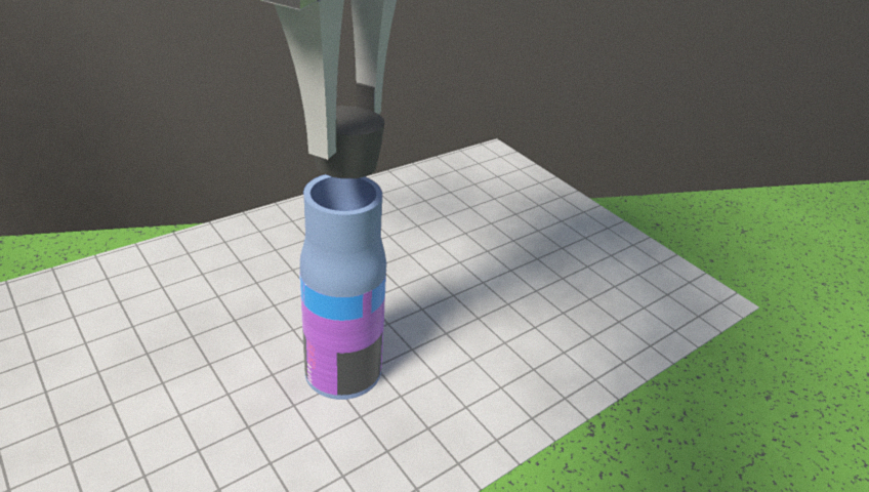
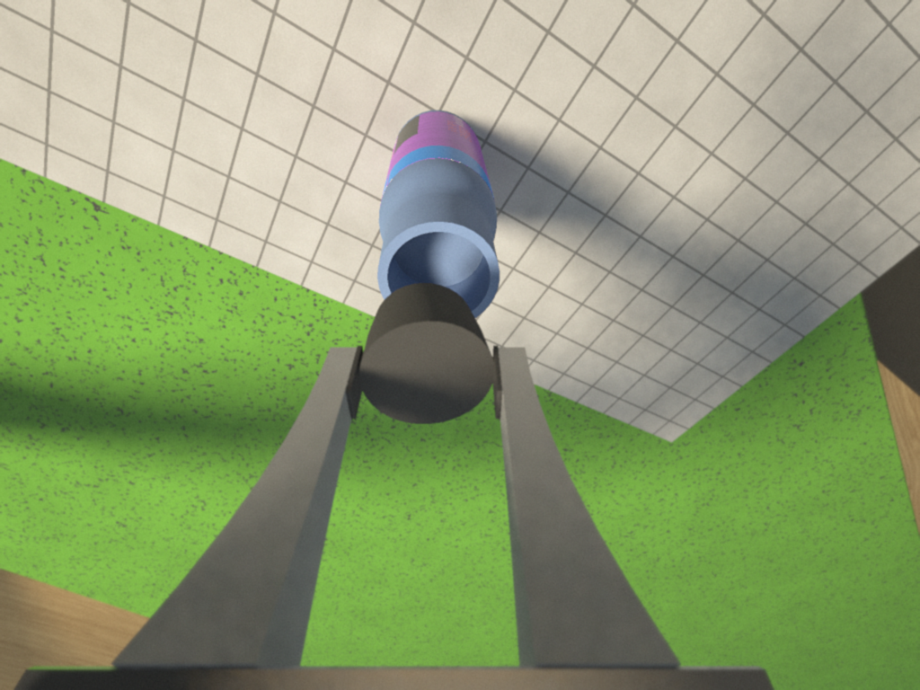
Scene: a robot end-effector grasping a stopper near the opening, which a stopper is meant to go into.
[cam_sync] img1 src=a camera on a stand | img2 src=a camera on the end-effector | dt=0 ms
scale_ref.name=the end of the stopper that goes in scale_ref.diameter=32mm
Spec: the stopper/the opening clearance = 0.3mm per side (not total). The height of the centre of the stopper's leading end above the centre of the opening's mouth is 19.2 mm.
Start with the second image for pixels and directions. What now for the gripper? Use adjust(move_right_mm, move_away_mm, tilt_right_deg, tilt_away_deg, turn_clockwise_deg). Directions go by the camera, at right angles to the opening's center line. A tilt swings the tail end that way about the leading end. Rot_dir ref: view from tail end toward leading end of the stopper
adjust(4.4, -4.2, -4, 1, 0)
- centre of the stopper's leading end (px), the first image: (346, 165)
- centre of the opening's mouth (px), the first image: (343, 192)
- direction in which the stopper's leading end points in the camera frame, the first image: [-0.10, 0.84, 0.53]
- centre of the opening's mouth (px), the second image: (439, 279)
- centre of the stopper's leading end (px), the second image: (424, 325)
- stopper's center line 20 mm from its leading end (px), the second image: (427, 370)
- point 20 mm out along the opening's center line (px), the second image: (439, 315)
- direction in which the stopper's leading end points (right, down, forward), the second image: [-0.10, -0.60, 0.79]
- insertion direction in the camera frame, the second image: [-0.04, -0.62, 0.79]
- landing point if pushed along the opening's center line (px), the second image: (425, 290)
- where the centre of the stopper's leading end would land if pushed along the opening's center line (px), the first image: (346, 199)
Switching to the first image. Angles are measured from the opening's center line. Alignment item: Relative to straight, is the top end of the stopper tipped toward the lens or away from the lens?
The top end is tipped 3.6° away from the lens.
